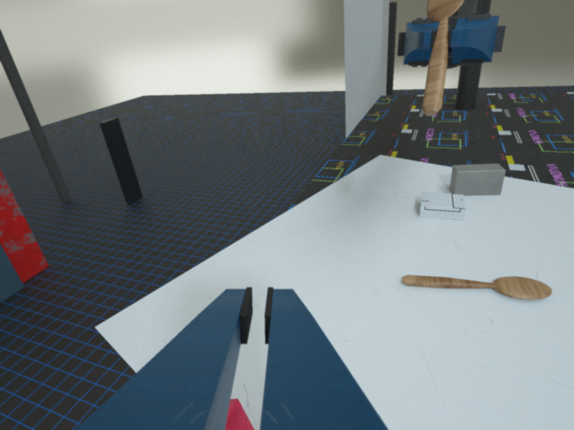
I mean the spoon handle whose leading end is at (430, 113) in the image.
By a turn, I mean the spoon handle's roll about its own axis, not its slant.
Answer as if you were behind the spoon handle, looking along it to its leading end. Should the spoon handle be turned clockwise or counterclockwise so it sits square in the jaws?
counterclockwise
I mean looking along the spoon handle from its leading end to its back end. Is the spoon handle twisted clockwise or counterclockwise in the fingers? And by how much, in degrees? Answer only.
counterclockwise, 25.6 degrees
